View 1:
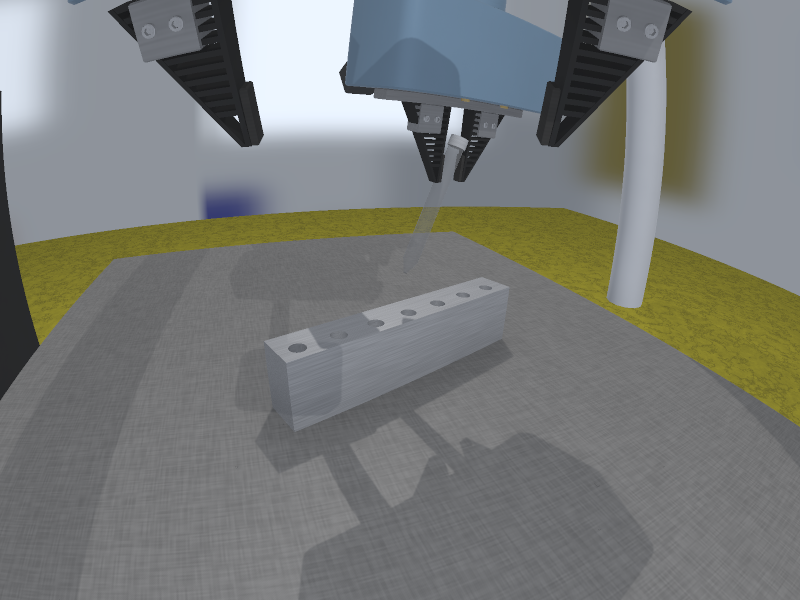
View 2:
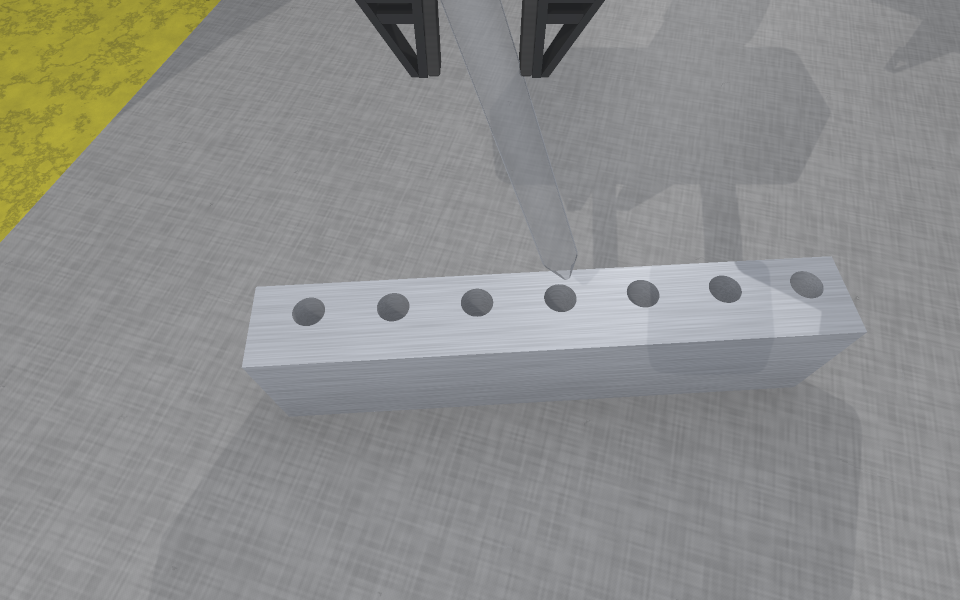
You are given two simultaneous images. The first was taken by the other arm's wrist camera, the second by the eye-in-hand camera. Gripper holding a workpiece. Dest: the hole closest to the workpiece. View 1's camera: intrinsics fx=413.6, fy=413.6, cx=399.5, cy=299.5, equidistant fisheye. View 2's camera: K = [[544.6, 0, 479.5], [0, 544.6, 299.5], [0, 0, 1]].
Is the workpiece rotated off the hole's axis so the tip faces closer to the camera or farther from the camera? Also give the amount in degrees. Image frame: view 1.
7° closer
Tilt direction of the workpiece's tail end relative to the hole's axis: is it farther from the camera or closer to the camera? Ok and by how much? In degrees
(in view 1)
7° farther
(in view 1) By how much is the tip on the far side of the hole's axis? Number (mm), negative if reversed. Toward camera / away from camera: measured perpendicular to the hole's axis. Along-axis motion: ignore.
7.3
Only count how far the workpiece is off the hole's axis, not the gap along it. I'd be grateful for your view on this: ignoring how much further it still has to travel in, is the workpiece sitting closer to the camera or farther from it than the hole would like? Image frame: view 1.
farther
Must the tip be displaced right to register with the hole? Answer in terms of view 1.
Yes
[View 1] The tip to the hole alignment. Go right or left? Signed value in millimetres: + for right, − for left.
3.5
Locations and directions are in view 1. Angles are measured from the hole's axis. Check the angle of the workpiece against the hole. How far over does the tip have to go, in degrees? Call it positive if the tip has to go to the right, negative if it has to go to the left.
+19°
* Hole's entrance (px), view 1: (408, 312)
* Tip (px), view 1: (405, 272)
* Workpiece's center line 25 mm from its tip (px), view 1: (419, 237)
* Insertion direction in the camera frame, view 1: [-0.04, 0.93, 0.38]
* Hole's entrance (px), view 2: (560, 297)
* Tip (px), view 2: (566, 276)
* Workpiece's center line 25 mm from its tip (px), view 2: (545, 214)
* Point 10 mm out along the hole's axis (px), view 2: (564, 281)
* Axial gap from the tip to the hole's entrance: 25.2 mm
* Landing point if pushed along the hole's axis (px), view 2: (556, 318)
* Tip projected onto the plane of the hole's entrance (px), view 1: (403, 308)
